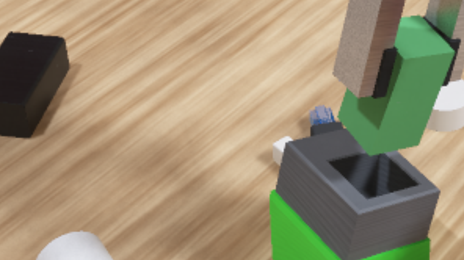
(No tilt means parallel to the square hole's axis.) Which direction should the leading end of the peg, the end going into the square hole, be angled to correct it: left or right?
right
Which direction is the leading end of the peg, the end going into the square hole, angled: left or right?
left
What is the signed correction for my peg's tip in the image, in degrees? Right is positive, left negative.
4°
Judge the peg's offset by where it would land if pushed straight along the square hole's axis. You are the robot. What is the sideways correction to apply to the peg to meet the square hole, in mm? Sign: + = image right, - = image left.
+2.8 mm
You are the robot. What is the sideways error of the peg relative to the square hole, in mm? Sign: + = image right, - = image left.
-2.8 mm
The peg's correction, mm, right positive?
2.8 mm
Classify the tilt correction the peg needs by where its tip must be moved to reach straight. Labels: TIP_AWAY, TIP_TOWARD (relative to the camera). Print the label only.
TIP_TOWARD
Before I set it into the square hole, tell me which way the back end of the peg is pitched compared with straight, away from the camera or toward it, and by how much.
Toward the camera by 4°
